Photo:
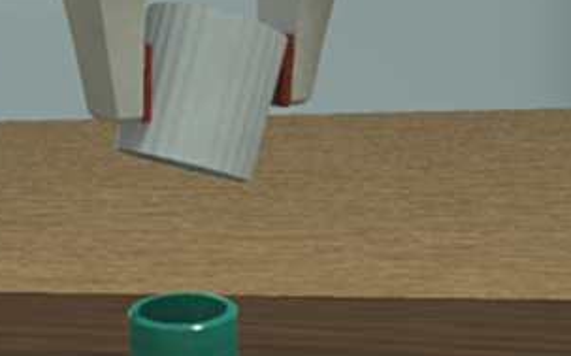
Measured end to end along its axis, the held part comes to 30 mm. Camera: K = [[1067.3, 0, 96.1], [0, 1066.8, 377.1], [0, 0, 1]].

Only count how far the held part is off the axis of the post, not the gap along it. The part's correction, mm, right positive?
-1 mm
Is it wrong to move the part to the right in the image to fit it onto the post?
Yes
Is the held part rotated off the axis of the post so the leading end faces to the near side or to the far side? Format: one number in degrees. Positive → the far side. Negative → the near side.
-15
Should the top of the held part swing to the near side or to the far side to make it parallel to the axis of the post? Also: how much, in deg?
15° to the near side
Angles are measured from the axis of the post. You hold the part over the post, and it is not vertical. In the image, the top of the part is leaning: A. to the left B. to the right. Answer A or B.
B
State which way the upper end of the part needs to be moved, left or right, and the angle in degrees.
Left, 16 degrees
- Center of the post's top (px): (182, 308)
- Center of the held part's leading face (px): (181, 165)
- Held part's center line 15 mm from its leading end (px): (199, 95)
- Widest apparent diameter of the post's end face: 105 px
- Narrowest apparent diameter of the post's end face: 35 px
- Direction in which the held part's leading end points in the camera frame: [-0.24, 0.96, 0.16]
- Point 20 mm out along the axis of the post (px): (180, 222)
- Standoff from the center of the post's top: 33 mm
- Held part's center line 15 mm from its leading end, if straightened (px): (179, 93)
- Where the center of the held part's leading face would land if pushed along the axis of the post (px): (185, 310)
